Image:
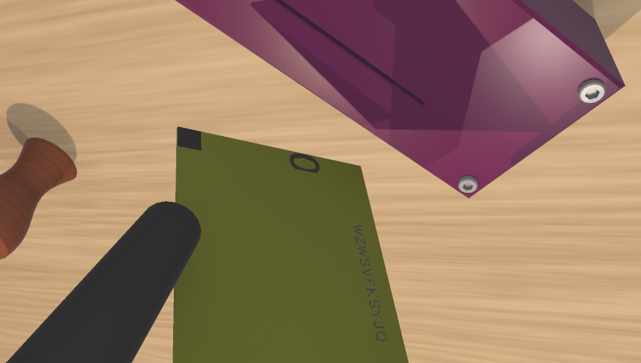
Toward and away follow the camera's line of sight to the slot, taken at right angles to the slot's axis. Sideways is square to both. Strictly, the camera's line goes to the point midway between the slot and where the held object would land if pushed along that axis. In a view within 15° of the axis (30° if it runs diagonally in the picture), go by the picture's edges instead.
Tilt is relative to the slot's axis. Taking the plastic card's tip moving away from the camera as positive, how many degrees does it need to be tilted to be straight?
6°
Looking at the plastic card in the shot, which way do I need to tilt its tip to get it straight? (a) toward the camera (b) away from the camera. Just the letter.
b
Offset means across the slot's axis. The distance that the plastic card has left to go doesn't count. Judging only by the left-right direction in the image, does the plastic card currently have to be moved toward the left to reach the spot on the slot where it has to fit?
No
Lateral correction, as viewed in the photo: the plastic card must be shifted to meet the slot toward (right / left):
Right
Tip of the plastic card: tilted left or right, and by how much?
Left by 27°
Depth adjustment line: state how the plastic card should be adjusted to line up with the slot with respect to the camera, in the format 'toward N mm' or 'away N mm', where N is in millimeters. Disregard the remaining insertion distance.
toward 21.2 mm
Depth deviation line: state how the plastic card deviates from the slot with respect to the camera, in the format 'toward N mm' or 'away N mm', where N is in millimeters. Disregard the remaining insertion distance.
away 21.2 mm
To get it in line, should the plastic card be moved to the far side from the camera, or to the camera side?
To the camera side, 21.2 mm.
